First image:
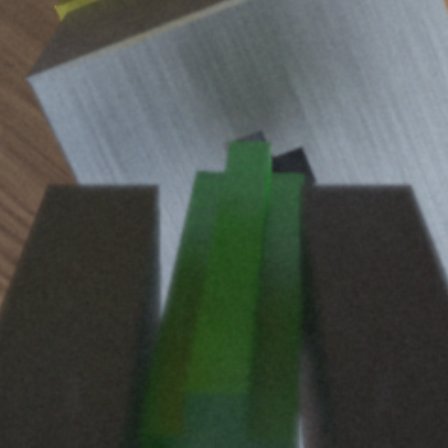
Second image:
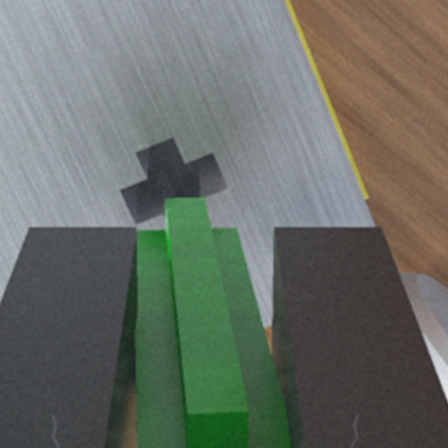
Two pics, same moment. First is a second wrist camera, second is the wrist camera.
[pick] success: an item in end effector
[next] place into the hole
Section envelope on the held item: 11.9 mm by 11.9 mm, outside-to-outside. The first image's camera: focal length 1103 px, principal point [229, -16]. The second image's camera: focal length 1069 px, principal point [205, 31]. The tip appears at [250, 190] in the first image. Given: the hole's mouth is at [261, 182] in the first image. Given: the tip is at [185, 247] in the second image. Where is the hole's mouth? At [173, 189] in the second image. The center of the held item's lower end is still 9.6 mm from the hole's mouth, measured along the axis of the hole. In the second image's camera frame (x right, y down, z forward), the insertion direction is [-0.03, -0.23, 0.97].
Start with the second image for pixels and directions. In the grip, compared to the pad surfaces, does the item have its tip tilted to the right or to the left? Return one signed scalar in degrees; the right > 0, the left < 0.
-4
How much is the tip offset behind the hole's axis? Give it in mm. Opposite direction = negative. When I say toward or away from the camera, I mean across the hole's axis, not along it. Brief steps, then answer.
The second image: tip at [185, 247], hole at [173, 189]
The first image: tip at [250, 190], hole at [261, 182]
Let g be the gap along the axis, d the offset away from the second image's camera, and s the offset to the right in the second image
s ≈ 1.3 mm
In the second image it looks 6.6 mm out along the axis: 0.36 g + 0.93 d - 0.01 s = 6.6
In the first image it looks 1.0 mm out along the axis: 0.42 g - 0.91 d = 1.0
Solving: g = 9.7 mm, d = 3.4 mm
Answer: 3.4
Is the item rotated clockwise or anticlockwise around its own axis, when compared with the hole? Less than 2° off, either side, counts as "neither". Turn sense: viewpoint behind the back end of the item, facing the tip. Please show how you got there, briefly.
Across its tip, its midline runs from [133, 248] to [237, 245]
Matched to the hole, that would run from [137, 267] to [233, 227]
So it's rolled about 22° clockwise
Answer: Clockwise
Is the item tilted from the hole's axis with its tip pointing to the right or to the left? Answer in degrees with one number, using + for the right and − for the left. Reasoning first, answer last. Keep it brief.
Tip at [185, 247]
30 mm back along its center line: [204, 384]
If it were straight, that would be at [189, 391]
The difference has a component of 15.5 px to the right
At about 11.44 px/mm, that's 15.5 / 11.44 = 1.4 mm
Its back end leans asin(1.4 / 30) = 3° that way, so its tip points to the left
Answer: -3
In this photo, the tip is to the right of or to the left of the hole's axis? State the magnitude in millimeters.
Right, 1.3 mm
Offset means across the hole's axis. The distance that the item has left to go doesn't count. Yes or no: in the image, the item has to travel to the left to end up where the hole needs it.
Yes
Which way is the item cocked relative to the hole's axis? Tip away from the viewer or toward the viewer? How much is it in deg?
Away, 1°
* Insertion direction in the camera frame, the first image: [0.03, -0.25, 0.97]
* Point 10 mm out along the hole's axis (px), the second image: [173, 221]
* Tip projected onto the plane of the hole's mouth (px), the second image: [184, 214]
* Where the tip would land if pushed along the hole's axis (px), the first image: [251, 156]
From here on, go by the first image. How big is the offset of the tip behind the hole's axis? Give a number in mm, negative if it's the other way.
-3.3
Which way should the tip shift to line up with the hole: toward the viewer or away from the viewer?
Away
